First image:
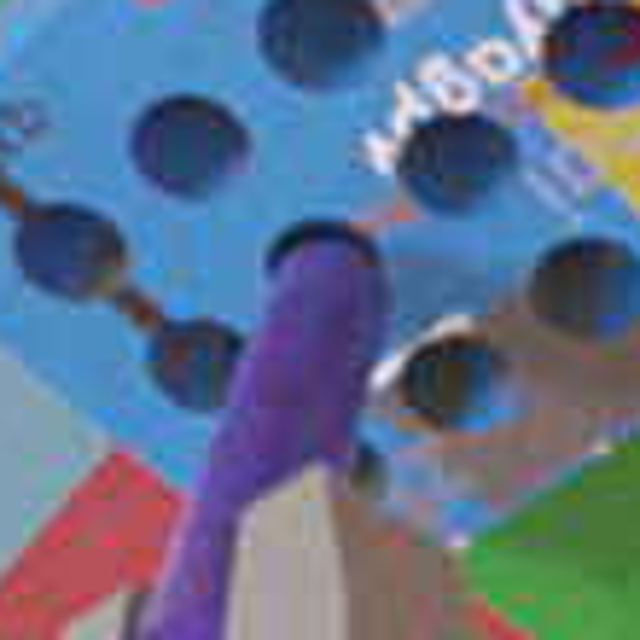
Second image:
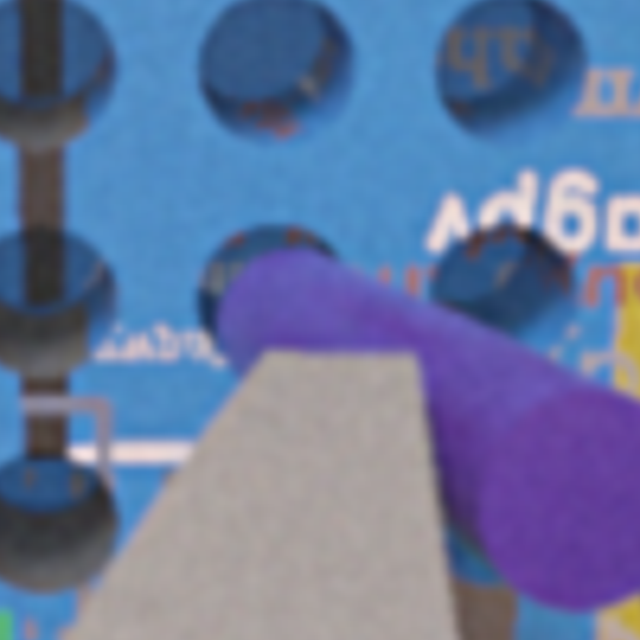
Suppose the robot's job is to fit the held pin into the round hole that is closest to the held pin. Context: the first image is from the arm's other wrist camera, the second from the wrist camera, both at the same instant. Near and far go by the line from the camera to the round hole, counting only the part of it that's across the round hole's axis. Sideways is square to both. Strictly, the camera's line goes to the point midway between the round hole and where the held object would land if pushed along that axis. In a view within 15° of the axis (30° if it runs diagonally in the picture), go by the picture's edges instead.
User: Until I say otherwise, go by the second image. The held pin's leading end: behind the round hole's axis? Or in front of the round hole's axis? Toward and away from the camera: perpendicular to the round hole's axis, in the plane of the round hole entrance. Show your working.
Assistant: The second image: leading end at [293, 325], round hole at [274, 299]
The first image: leading end at [330, 301], round hole at [326, 270]
Let g be the gap along the axis, d the offset away from the second image's camera, and s the offset to the right in the second image
s ≈ 0.5 mm
In the second image it looks 2.0 mm out along the axis: 0.26 g + 0.96 d - 0.01 s = 2.0
In the first image it looks 2.3 mm out along the axis: 0.58 g + 0.14 d - 0.8 s = 2.3
Solving: g = 4.4 mm, d = 0.9 mm
Answer: Behind

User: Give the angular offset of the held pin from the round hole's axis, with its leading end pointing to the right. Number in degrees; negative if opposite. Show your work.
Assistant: Leading end at [293, 325]
50 mm back along its center line: [558, 483]
If it were straight, that would be at [407, 613]
The difference has a component of 187.8 px to the right
At about 22.4 px/mm, that's 187.8 / 22.4 = 8.4 mm
Its rear end leans asin(8.4 / 50) = 10° that way, so its leading end points to the left
Answer: -10

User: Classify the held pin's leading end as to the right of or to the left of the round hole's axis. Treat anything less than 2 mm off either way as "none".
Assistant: none

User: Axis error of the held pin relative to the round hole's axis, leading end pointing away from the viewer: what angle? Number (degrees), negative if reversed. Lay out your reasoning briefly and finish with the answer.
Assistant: Leading end at [293, 325]
50 mm back along its center line: [558, 483]
If it were straight, that would be at [407, 613]
The difference has a component of 59.7 px toward the viewer
At about 20.74 px/mm, that's 59.7 / 20.74 = 2.9 mm
Its rear end leans asin(2.9 / 50) = 3° that way, so its leading end points away from the viewer
Answer: 3
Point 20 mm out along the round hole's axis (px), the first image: [287, 419]
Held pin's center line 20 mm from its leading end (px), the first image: [293, 416]
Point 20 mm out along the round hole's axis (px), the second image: [306, 383]
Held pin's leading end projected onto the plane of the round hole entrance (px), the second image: [286, 308]
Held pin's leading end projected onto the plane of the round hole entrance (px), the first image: [339, 269]
